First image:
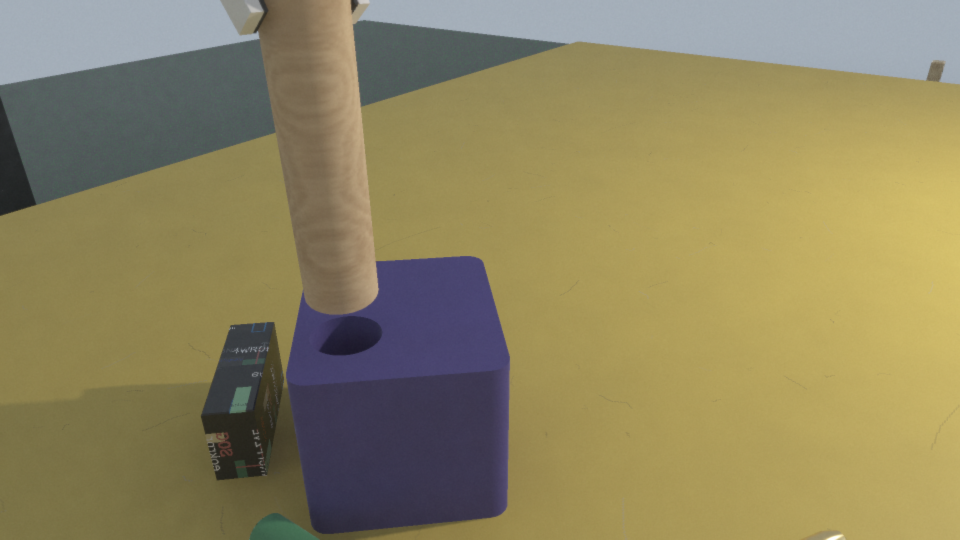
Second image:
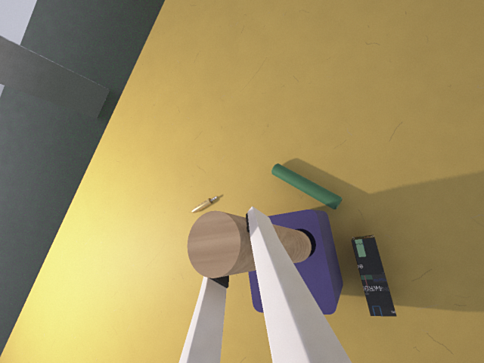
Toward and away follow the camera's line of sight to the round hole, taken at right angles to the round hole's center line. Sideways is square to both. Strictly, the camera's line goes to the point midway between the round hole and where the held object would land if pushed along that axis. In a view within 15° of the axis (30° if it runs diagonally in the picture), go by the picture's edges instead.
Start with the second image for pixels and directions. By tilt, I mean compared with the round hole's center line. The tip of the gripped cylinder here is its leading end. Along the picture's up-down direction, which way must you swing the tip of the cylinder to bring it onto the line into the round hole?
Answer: Upward
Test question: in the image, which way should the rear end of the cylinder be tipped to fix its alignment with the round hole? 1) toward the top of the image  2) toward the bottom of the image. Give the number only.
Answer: 2
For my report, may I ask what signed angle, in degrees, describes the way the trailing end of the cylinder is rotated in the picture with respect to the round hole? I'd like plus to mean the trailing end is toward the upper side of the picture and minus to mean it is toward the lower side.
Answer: +7°
